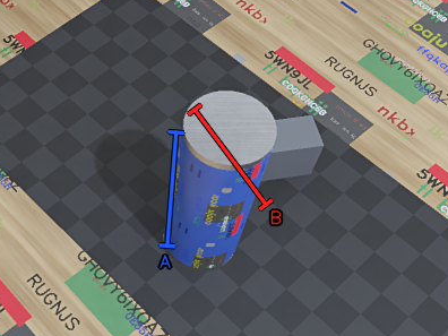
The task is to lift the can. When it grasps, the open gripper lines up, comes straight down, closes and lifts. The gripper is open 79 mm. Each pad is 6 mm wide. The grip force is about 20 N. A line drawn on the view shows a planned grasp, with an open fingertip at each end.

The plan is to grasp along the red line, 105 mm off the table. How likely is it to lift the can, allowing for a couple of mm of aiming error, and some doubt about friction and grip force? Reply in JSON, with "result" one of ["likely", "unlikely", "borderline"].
{"result": "likely"}
